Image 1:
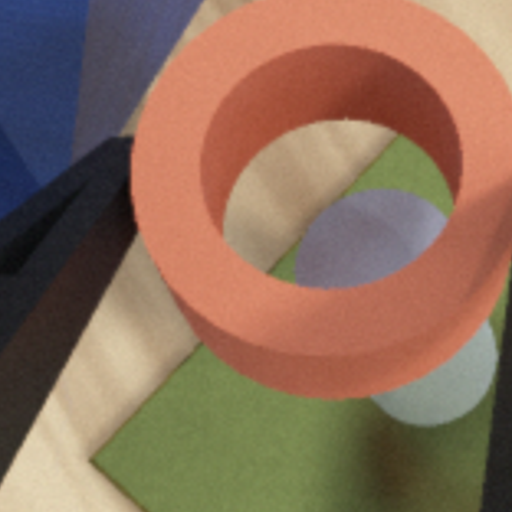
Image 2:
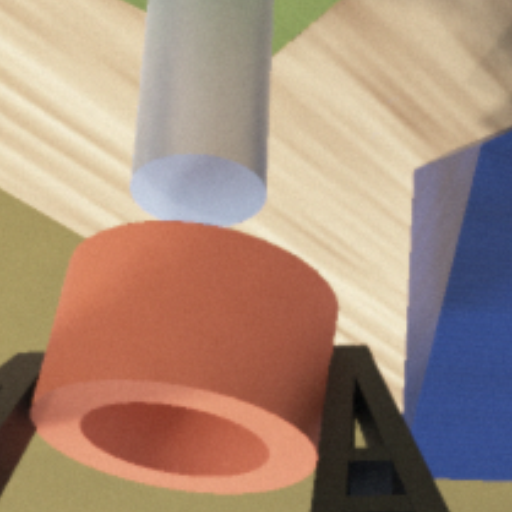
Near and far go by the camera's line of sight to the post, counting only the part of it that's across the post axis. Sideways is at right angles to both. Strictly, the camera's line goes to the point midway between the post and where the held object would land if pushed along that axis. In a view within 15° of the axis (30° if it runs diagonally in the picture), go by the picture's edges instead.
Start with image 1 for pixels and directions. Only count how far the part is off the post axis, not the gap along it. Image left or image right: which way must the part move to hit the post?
Image right

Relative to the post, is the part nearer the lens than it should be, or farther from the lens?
Farther

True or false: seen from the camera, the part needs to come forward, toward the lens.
True

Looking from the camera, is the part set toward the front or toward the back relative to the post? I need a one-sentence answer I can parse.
It is set toward the back.

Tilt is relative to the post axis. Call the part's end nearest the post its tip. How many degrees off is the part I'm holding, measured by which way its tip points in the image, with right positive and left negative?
-6°
